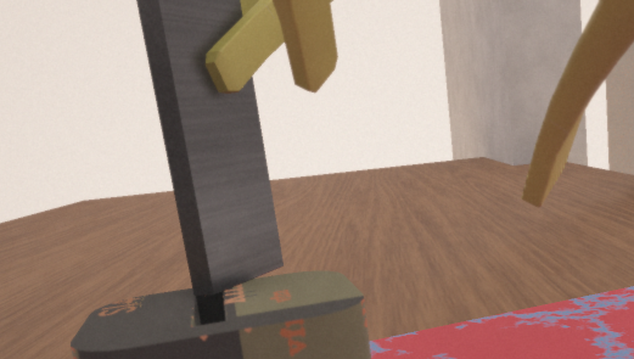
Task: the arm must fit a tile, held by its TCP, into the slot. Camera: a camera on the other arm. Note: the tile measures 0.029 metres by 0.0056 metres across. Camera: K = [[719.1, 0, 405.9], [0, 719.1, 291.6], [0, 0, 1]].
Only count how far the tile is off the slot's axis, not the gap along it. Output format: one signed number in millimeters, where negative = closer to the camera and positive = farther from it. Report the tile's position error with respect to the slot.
22

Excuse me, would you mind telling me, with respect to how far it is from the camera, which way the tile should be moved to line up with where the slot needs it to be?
Nearer the camera

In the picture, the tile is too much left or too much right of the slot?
Too much right

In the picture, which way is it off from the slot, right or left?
right
